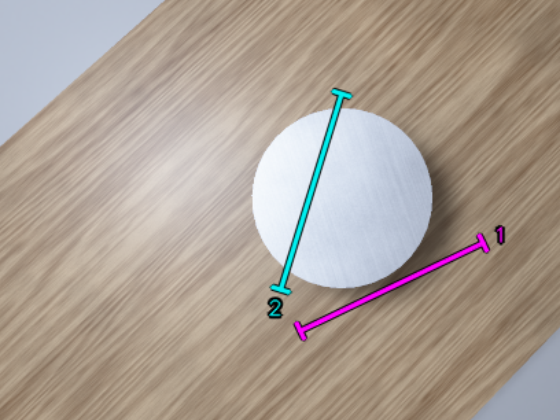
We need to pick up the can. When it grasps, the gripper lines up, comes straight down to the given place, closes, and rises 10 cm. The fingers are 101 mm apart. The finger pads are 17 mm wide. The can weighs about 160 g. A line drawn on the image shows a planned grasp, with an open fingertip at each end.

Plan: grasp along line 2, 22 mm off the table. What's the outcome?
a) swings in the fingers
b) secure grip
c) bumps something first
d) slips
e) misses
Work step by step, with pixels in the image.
Open fingertips: (280, 289) and (341, 93)
Way in: clear.
The fingers overlap it by 13 mm from their tips.
Width at the pads: 83 mm
Once gripped, the pads press on it about 10° from head-on.
Weight: about 160 g
Center of mass: (343, 199), 16 mm horizontally from the middle of where it's gripped
The pads can hold that.
Answer: b
